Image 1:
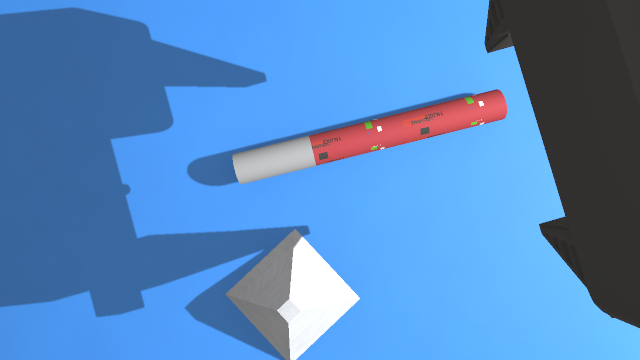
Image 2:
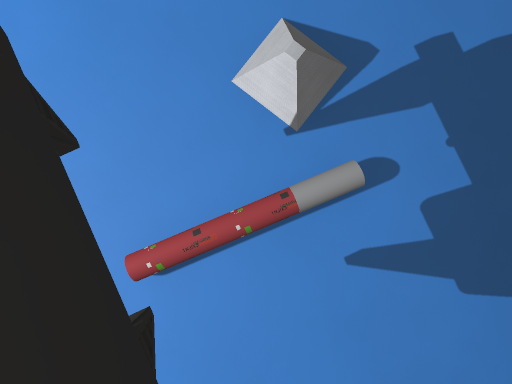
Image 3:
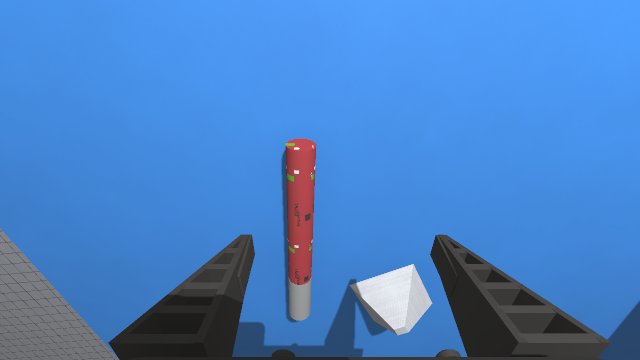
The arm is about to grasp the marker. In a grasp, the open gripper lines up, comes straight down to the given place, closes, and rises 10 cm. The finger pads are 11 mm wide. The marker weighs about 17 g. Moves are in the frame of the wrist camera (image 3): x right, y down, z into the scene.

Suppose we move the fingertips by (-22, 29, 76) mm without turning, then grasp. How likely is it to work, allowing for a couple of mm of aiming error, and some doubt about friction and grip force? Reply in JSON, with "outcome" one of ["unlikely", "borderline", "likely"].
{"outcome": "borderline"}

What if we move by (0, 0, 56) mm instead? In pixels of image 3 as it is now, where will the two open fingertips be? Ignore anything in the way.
(275, 222) and (394, 223)

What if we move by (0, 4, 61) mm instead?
(277, 228) and (392, 228)

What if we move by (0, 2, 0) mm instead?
(253, 249) and (432, 249)

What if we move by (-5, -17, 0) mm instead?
(241, 201) and (420, 201)
